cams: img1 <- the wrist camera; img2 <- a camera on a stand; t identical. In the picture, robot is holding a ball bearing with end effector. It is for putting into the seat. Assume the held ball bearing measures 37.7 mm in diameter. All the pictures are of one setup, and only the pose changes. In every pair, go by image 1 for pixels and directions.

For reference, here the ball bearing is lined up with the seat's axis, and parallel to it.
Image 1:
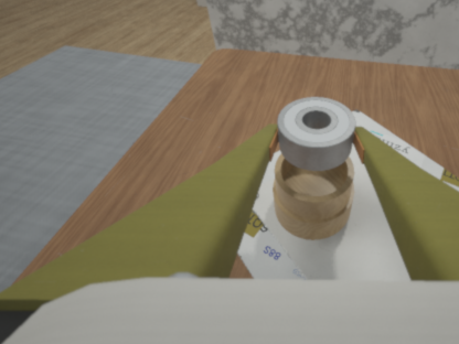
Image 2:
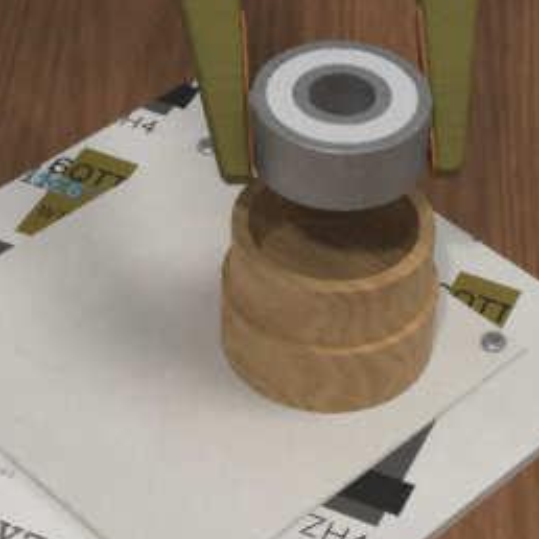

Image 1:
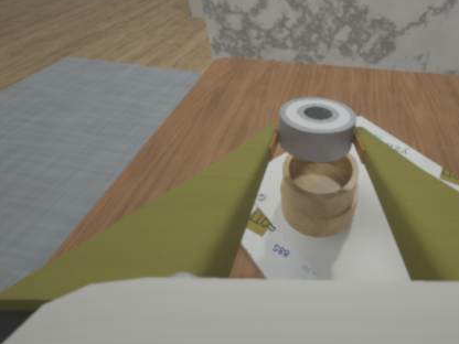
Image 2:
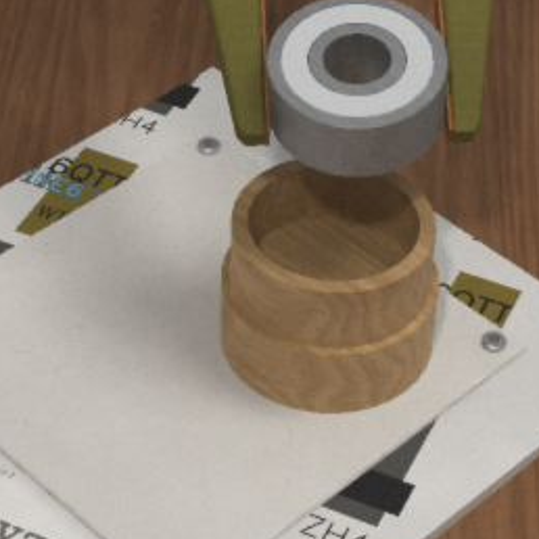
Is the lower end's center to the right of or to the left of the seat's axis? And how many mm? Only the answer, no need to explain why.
3.7 mm left
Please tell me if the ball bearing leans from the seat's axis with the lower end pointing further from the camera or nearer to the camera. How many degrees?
10.1° nearer
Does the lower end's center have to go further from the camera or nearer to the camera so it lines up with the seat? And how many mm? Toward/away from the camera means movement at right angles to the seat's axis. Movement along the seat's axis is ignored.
6.1 mm further
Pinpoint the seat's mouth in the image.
(320, 167)

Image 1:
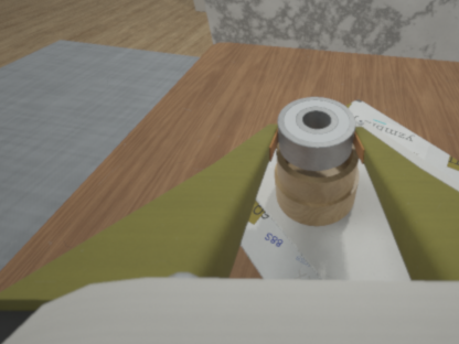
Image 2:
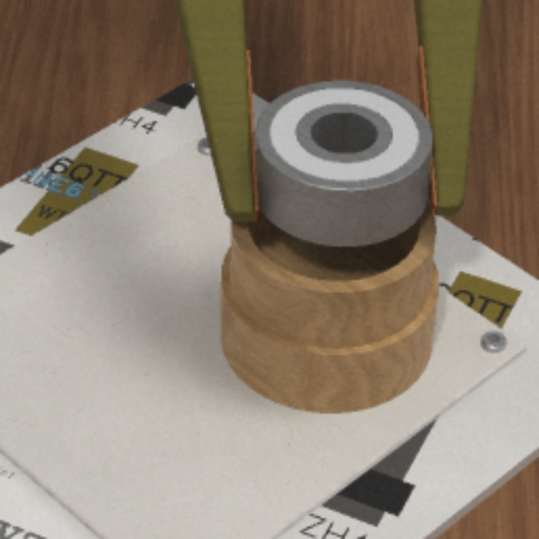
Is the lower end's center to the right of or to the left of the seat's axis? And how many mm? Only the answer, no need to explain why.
1.4 mm left
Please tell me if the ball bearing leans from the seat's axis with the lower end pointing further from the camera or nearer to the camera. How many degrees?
1.2° further
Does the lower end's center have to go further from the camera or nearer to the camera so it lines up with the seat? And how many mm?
2.2 mm further
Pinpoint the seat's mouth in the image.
(317, 150)
